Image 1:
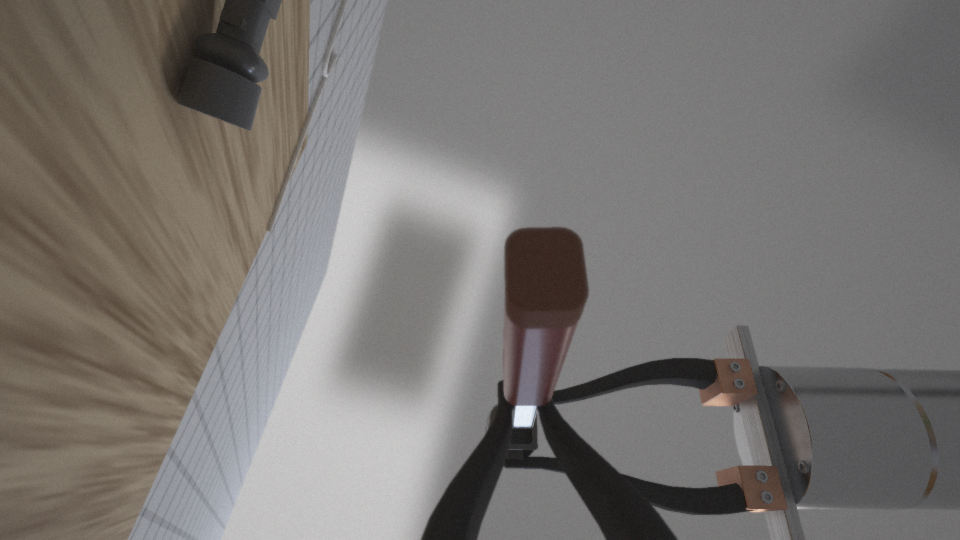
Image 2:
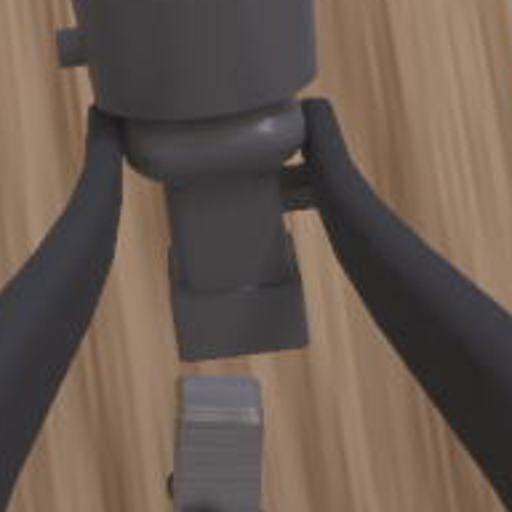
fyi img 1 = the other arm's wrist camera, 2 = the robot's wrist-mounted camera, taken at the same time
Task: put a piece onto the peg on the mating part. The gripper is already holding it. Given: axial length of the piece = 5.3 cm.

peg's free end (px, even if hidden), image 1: [521, 413]
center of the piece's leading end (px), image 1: [520, 426]
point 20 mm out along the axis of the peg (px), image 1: [519, 425]
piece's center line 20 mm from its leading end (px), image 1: [514, 429]
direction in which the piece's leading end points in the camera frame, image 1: [0.05, -0.36, -0.93]
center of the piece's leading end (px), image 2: [241, 326]
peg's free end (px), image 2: [219, 391]
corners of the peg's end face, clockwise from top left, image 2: [183, 374], [252, 376], [255, 408], [184, 406]
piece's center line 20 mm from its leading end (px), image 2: [222, 193]
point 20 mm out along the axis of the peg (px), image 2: [223, 266]
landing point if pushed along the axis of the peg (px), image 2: [238, 391]
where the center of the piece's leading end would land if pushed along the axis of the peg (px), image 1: [521, 421]
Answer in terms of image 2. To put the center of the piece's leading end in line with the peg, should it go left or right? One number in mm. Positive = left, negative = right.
2.8
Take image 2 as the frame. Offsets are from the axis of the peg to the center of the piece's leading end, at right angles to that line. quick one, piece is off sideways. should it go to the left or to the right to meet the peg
to the left
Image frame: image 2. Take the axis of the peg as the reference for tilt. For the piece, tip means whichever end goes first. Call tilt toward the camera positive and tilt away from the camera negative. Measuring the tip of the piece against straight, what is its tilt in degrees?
+3°
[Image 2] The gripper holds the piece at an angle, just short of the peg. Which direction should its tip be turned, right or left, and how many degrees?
Left, 10 degrees
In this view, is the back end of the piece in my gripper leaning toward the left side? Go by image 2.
Yes
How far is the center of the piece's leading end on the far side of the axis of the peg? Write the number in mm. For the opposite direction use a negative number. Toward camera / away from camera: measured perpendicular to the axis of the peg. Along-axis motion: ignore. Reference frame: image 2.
0.3
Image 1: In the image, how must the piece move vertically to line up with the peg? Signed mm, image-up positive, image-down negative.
+2.8 mm
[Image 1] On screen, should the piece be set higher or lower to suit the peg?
higher
